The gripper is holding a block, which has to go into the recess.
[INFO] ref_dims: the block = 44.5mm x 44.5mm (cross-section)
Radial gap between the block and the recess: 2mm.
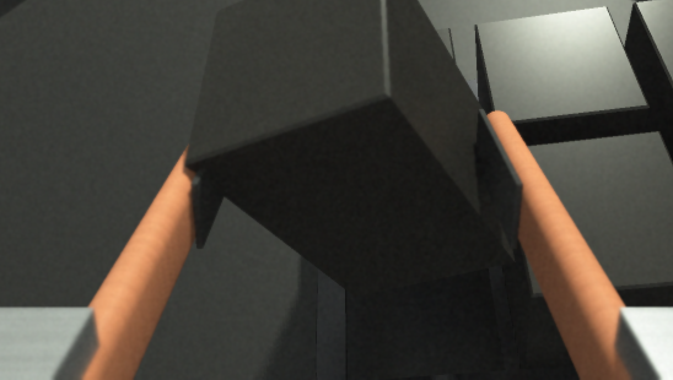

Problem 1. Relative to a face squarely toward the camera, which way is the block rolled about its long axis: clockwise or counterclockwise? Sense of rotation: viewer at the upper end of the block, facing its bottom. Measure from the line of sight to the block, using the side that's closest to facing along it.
Clockwise

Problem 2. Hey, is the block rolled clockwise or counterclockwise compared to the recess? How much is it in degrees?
1° clockwise

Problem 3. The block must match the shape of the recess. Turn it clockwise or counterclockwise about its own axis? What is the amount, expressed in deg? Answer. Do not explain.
1° counterclockwise

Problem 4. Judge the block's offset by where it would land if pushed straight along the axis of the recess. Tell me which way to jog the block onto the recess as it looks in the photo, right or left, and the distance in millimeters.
Left, 8.2 millimeters

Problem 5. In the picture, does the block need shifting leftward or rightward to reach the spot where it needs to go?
It needs shifting leftward.

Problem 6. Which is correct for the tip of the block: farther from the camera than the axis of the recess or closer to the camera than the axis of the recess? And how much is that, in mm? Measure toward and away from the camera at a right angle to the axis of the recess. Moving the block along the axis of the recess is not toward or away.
6.5 mm farther

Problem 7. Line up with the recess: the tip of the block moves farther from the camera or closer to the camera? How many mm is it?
6.5 mm closer
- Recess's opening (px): [417, 298]
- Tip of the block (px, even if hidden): [425, 206]
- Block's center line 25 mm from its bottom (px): [387, 161]
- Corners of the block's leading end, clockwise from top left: [357, 162], [488, 123], [512, 261], [358, 294]
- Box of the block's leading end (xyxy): [357, 123, 512, 294]
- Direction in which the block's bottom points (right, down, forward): [0.46, 0.58, 0.67]
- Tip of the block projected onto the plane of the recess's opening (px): [438, 275]
